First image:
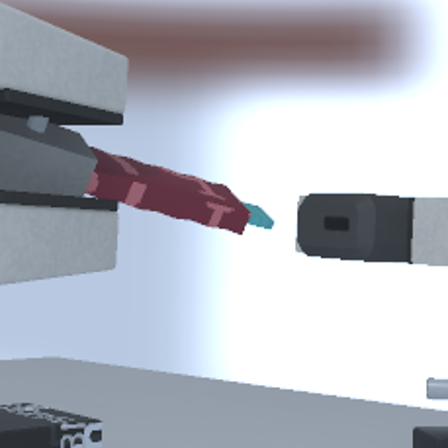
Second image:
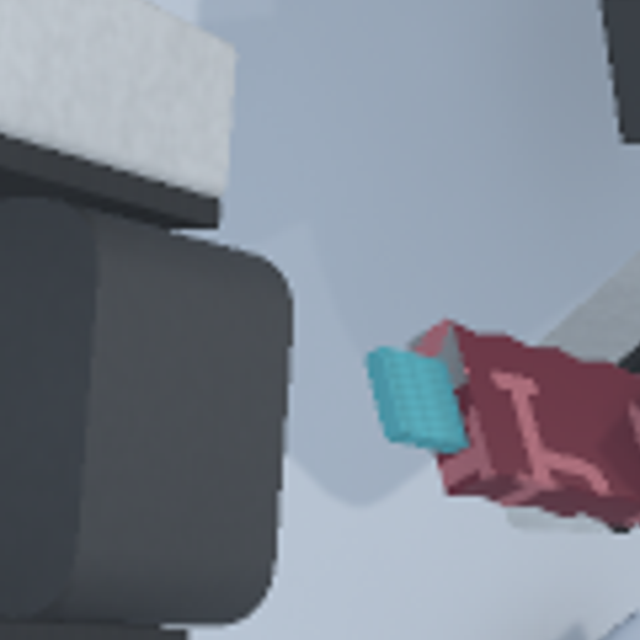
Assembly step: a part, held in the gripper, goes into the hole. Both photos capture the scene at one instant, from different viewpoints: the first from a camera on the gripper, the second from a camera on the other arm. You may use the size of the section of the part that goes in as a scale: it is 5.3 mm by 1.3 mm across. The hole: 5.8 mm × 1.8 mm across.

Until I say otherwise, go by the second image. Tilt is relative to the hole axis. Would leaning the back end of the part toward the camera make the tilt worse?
Yes
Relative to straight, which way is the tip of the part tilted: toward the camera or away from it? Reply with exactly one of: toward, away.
away
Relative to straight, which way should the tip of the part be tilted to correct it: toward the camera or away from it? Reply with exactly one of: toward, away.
toward
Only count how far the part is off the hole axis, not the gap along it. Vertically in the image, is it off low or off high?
High
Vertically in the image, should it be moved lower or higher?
Lower
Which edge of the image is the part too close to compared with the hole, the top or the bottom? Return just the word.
top
